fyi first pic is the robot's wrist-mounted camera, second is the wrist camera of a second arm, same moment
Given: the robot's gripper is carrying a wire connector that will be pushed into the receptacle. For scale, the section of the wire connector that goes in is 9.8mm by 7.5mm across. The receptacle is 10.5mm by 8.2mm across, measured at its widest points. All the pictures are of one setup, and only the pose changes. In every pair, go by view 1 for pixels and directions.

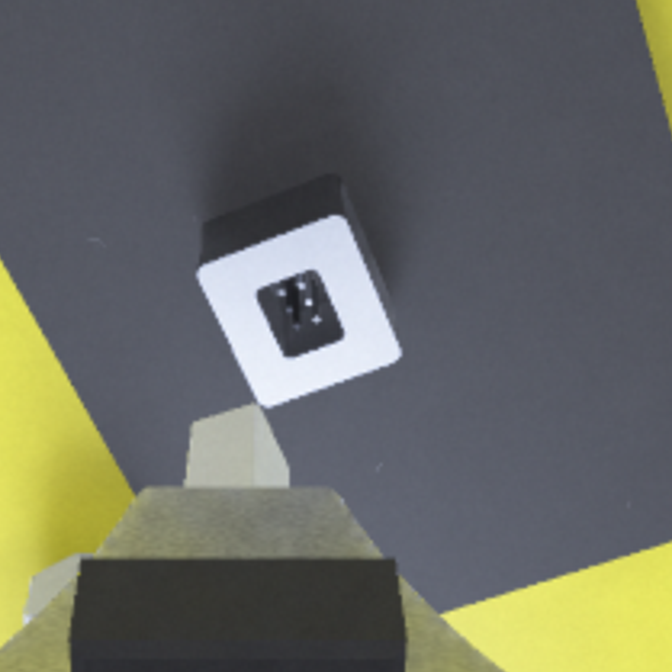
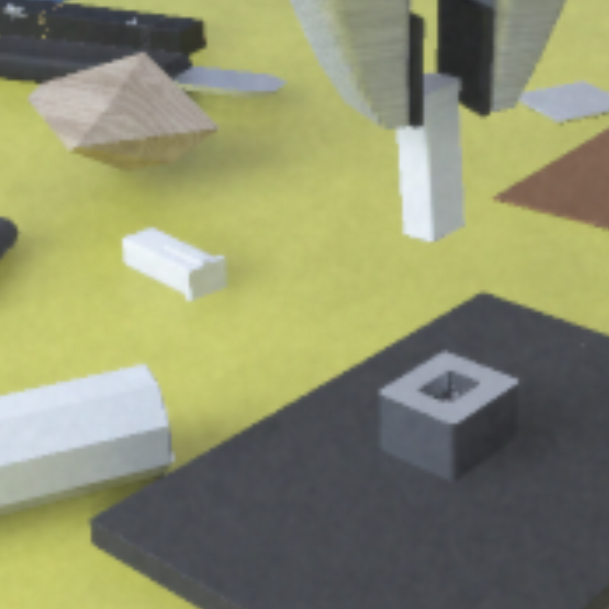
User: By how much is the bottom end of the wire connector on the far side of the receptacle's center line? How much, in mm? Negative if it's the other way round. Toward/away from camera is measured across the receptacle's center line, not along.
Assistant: -0.7

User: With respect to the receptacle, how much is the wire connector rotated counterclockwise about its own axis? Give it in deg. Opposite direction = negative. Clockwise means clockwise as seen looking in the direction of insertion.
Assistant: -1

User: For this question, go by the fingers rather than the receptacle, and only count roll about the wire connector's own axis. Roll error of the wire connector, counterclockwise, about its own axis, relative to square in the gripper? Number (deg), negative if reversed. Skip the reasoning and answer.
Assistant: 22
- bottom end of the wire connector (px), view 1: x=241, y=447

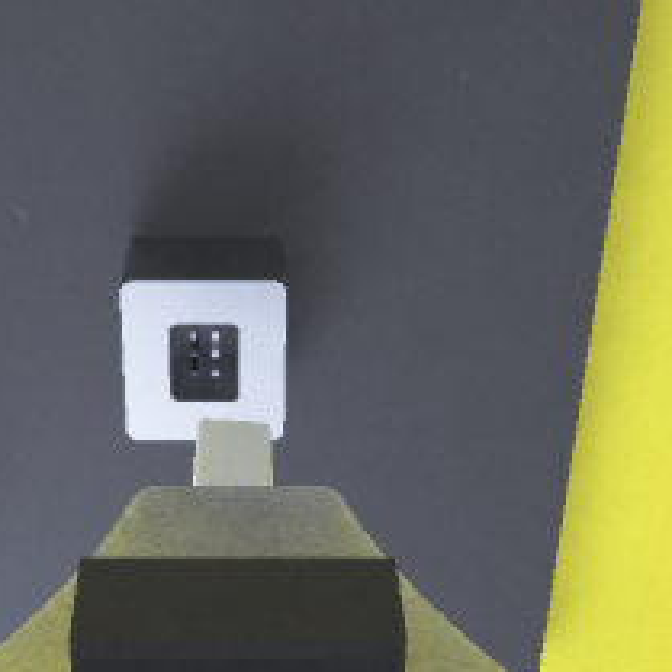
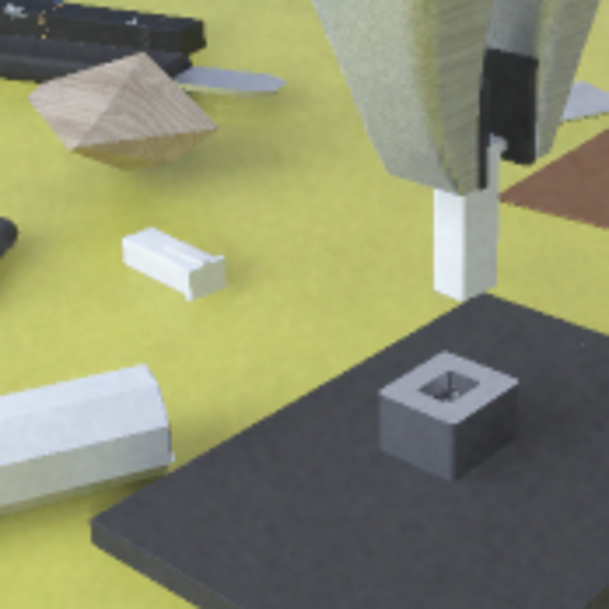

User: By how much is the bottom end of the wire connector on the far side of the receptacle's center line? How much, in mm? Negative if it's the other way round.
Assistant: -0.8

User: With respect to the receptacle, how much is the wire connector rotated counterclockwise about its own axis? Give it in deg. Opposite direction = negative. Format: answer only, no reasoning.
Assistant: -5

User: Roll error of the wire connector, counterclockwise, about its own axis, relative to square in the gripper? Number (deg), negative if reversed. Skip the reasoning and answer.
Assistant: -5
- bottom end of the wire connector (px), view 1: x=231, y=459

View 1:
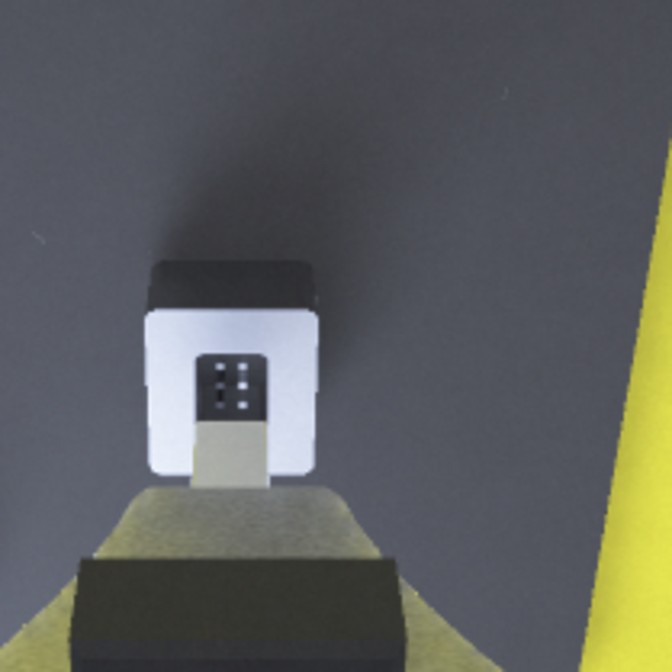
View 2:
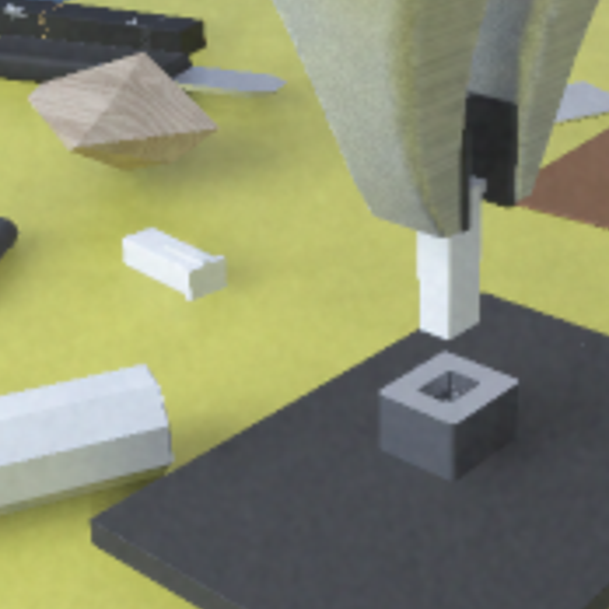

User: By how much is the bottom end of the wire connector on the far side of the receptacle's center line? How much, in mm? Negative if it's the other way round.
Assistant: 0.0

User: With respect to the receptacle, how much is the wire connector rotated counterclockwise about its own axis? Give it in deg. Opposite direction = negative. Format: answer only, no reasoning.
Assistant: 0

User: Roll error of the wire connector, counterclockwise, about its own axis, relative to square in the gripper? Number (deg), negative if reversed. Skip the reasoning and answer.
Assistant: 0
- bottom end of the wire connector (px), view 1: x=231, y=459

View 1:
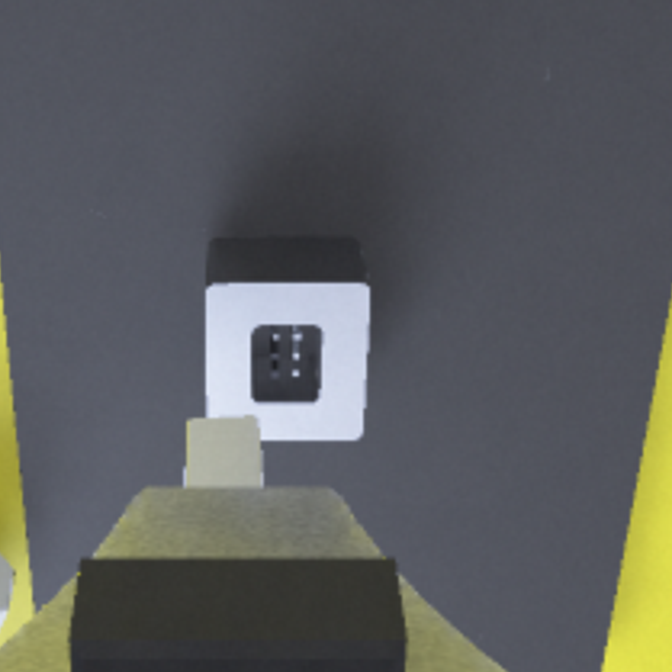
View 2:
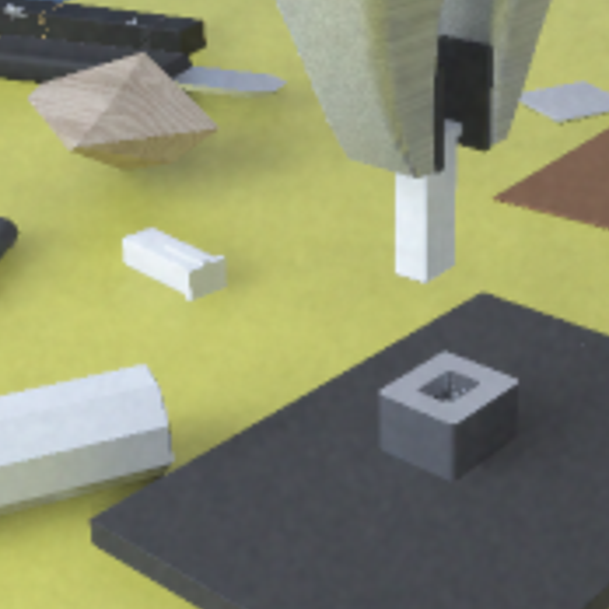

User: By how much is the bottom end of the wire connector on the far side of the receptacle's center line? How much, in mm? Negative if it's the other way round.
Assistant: -2.0

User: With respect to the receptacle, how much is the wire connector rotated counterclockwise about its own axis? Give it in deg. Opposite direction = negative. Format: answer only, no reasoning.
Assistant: 3

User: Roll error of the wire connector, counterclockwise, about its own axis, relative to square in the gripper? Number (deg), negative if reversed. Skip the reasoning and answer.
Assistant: 3
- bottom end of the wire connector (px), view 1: x=224, y=455

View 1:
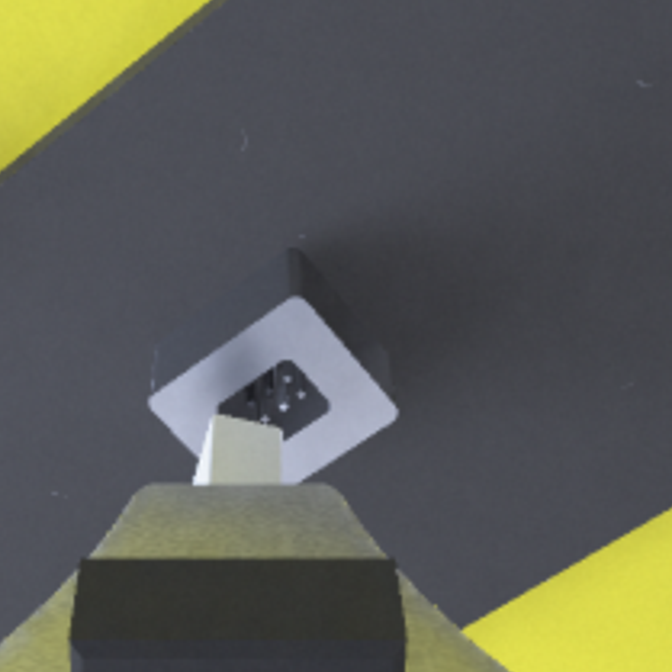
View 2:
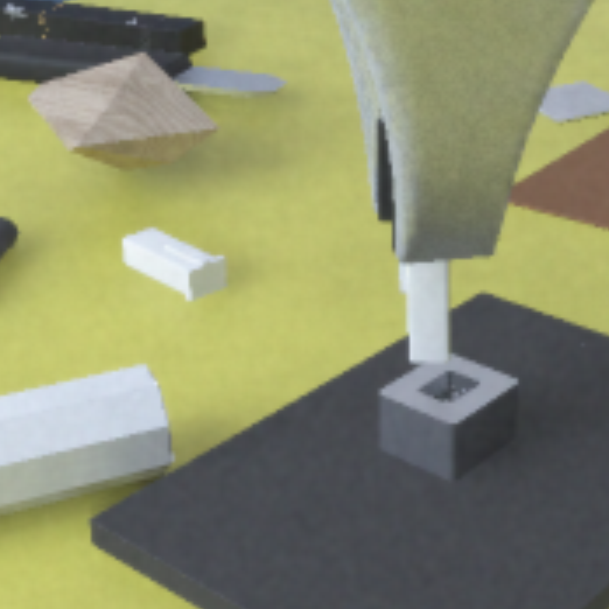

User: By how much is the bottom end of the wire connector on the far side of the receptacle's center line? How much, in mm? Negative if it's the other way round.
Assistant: 0.7

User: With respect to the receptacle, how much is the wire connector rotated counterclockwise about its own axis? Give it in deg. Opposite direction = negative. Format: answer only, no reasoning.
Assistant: 37

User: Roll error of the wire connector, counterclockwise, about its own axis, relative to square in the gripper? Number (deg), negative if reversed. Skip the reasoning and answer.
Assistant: -14
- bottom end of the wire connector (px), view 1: x=237, y=458
